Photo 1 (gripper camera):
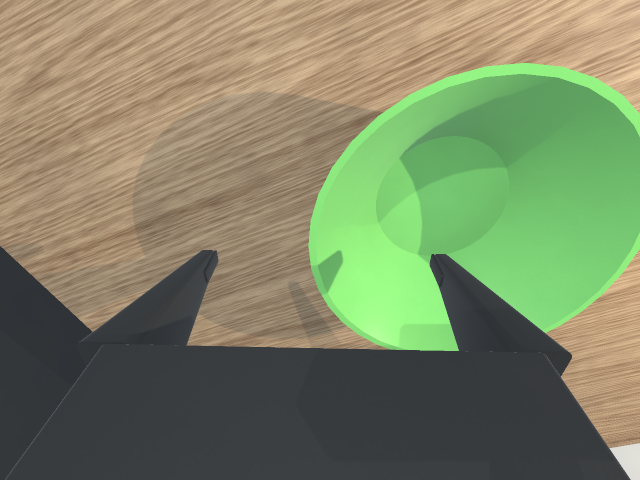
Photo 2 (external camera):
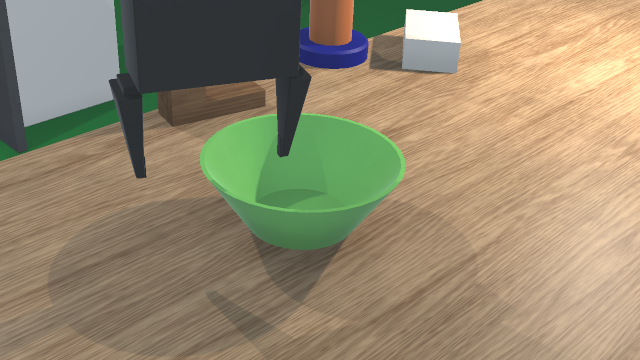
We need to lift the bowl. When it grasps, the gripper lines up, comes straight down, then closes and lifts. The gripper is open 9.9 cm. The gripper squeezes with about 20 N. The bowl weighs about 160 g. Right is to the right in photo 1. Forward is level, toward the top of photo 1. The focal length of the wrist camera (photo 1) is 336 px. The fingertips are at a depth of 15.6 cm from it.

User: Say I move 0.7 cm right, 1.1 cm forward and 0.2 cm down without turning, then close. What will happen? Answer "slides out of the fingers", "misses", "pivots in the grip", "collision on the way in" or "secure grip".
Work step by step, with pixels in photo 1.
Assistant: Open fingertips: [230, 232] and [448, 236]
Their height above the table: 6.0 cm
Way in: clear.
Between the pads: nothing. They close 0.4 cm short of it.
Answer: misses

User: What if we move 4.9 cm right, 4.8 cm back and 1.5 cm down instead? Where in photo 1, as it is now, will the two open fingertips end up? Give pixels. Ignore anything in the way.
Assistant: [322, 311] and [495, 314]

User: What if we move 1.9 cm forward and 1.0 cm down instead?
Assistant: [217, 208] and [431, 211]

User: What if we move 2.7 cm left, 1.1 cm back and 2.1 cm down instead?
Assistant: [182, 250] and [366, 253]

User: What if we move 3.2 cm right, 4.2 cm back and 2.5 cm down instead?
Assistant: [294, 290] and [461, 294]

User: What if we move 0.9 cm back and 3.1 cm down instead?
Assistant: [236, 238] and [412, 241]

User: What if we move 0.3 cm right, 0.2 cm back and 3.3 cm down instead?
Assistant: [240, 224] and [419, 227]

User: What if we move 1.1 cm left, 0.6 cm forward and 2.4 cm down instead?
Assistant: [208, 220] and [399, 223]

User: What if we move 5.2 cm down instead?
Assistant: [242, 206] and [407, 208]
